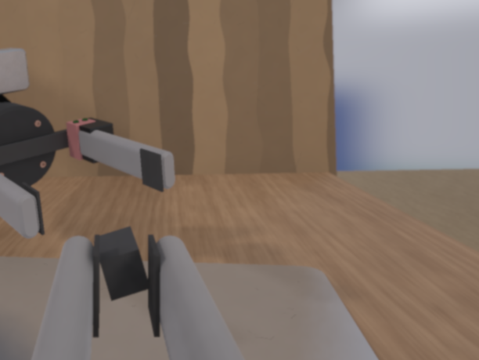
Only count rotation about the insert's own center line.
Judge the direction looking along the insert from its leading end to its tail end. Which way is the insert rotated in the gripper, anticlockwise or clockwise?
clockwise

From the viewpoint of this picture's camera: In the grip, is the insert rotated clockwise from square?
no

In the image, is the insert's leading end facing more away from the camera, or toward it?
away
